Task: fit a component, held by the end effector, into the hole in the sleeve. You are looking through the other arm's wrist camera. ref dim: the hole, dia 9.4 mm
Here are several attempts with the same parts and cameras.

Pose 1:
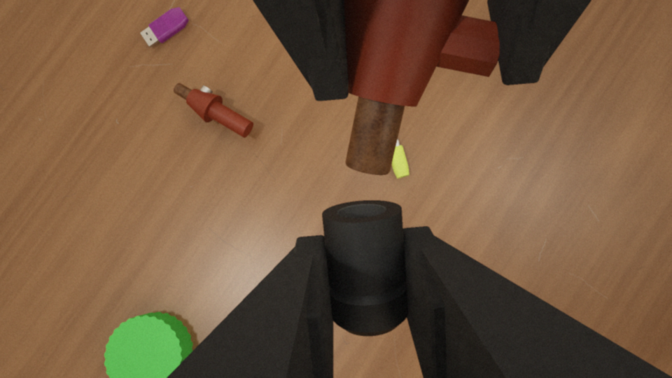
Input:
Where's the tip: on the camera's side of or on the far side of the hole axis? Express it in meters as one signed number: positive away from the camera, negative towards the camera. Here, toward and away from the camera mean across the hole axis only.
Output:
0.0000
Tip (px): (367, 168)
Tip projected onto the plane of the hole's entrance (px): (370, 210)
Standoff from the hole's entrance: 0.0083 m

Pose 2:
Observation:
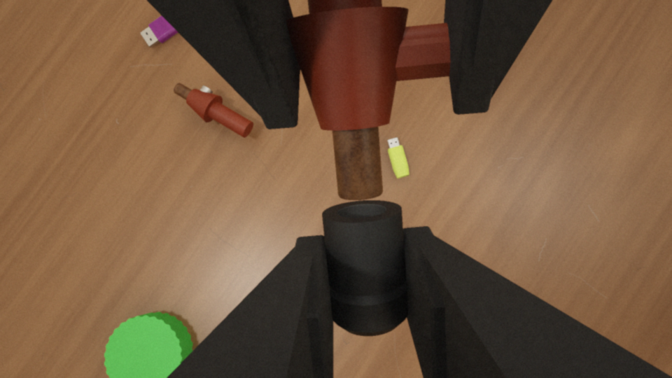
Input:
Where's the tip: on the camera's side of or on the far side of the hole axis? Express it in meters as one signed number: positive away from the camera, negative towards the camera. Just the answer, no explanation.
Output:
0.0000
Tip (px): (360, 194)
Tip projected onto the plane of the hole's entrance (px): (361, 210)
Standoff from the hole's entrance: 0.0032 m

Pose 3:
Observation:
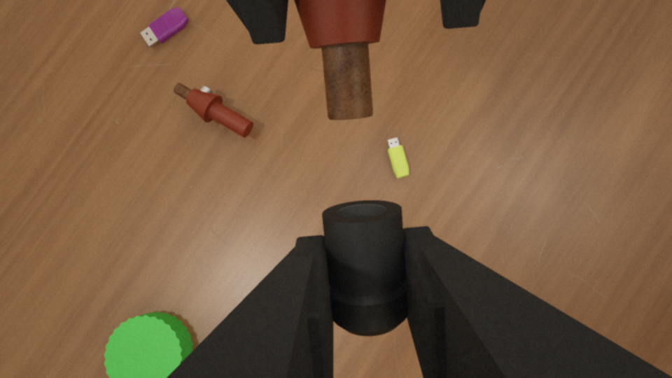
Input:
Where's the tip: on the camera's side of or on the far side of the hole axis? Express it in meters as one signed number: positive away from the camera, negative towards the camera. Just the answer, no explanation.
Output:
0.0022
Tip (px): (350, 117)
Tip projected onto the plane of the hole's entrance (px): (358, 207)
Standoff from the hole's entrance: 0.0182 m

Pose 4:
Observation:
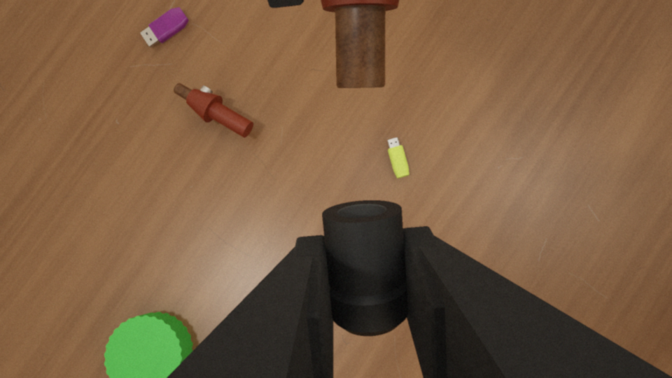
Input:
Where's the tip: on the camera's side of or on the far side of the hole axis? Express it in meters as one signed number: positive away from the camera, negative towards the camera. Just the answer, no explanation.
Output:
-0.0026
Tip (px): (360, 87)
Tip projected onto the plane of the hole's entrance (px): (370, 213)
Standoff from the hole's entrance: 0.0238 m

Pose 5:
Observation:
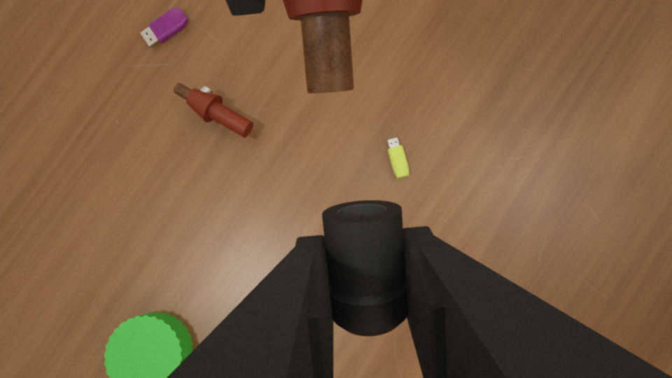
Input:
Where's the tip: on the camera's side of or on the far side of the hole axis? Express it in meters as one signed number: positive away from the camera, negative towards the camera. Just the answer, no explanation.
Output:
0.0004
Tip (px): (330, 91)
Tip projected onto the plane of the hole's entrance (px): (341, 211)
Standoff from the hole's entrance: 0.0234 m

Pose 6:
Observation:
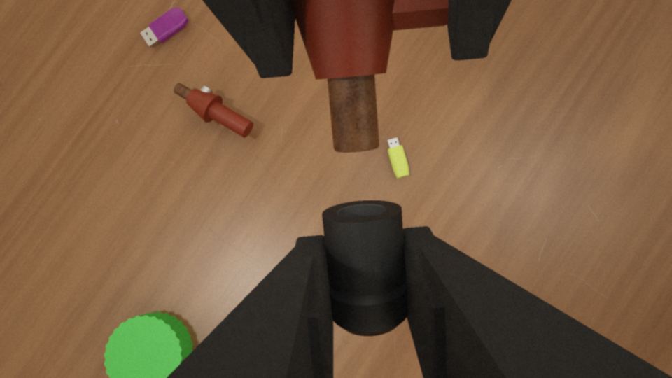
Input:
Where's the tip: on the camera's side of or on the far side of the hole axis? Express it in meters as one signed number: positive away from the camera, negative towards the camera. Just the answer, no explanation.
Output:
0.0000
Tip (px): (356, 148)
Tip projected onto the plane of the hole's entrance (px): (361, 210)
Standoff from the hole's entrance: 0.0124 m

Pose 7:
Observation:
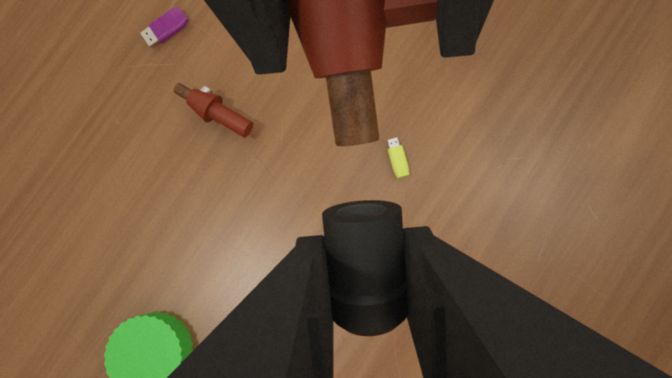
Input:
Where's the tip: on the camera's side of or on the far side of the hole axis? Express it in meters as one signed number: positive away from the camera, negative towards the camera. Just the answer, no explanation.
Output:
0.0034
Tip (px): (357, 142)
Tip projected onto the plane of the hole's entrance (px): (362, 205)
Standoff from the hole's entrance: 0.0130 m

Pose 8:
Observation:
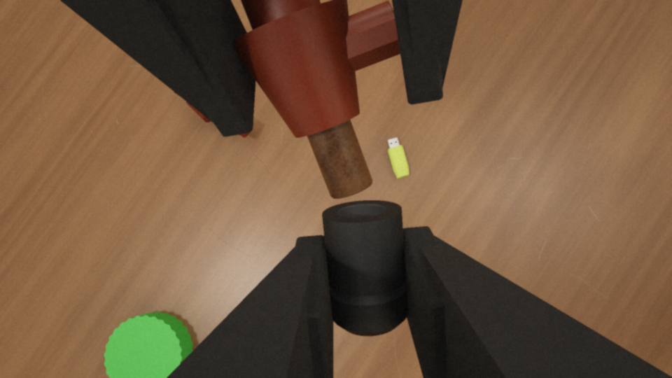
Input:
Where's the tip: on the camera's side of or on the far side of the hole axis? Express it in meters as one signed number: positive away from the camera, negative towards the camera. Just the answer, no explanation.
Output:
0.0003
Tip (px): (352, 189)
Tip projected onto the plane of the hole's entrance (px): (353, 210)
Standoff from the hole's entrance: 0.0043 m
